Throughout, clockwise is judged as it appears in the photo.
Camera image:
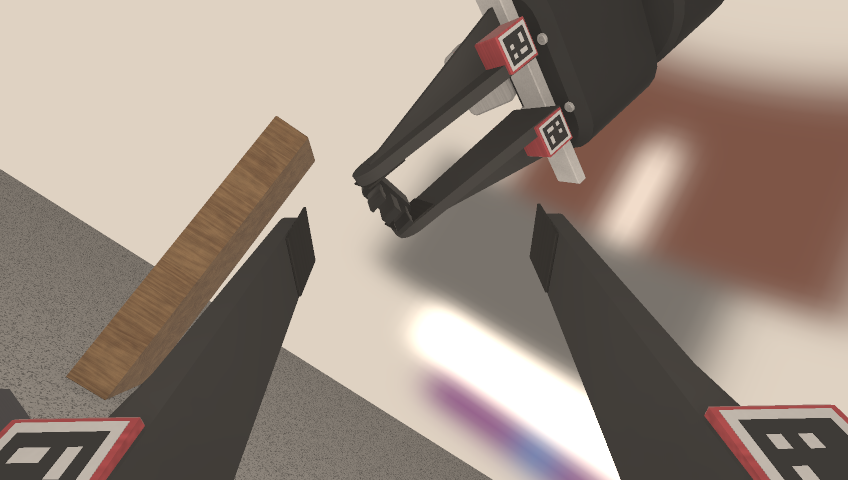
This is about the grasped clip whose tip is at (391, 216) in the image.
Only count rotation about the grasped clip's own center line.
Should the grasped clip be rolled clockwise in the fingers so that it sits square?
Yes

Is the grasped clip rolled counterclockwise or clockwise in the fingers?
Counterclockwise
